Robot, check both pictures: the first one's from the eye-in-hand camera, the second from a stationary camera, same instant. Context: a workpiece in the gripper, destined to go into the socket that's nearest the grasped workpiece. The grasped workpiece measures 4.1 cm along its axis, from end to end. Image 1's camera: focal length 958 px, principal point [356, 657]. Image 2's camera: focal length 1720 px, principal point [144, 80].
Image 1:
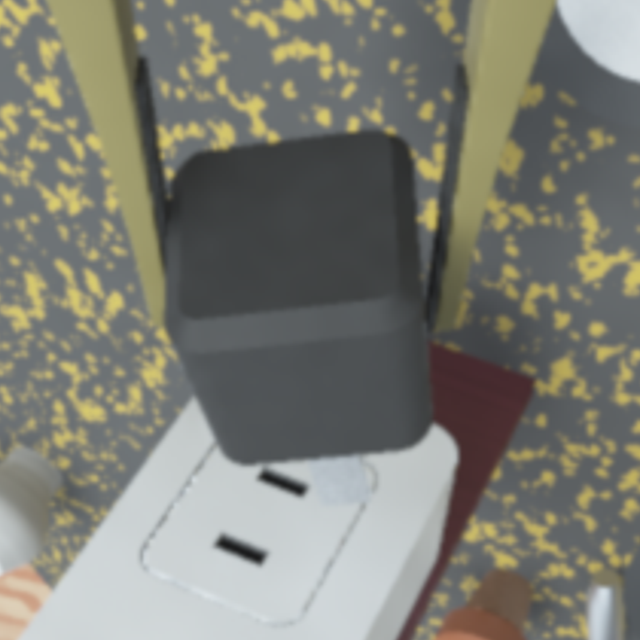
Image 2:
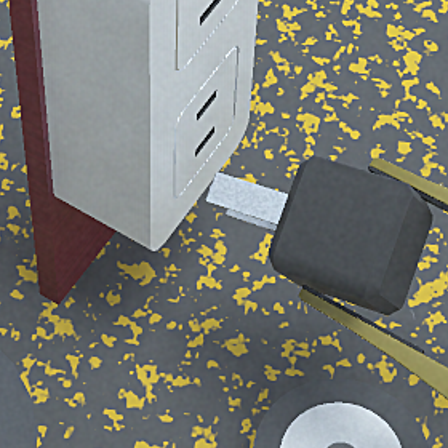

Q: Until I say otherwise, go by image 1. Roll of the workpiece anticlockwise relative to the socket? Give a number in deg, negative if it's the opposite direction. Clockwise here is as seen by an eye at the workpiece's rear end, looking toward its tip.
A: 26
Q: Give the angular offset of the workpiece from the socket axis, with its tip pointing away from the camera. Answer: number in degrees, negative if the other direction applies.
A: 7
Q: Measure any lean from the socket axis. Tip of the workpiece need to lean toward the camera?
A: Yes
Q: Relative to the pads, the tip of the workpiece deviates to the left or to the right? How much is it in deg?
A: right, 9 degrees
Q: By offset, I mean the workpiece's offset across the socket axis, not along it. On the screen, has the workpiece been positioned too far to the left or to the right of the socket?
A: It has been positioned too far to the right.
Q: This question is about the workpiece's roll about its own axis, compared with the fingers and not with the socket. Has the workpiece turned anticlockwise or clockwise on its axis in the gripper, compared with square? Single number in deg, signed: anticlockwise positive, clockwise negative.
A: 1
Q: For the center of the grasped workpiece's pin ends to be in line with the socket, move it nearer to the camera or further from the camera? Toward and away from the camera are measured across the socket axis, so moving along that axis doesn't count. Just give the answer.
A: nearer
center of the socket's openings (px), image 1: [262, 515]
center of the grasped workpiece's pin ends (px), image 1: [344, 458]
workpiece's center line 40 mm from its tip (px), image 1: [288, 229]
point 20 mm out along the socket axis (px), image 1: [255, 416]
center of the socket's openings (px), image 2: [205, 123]
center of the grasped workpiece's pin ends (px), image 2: [221, 193]
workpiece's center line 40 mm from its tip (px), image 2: [402, 252]
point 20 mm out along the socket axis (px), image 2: [289, 167]
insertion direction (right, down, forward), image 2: [-0.84, -0.44, 0.33]
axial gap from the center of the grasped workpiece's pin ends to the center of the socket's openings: 9.5 mm
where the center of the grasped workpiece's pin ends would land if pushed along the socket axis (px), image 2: [182, 172]
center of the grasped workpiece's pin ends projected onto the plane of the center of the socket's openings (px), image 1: [342, 502]
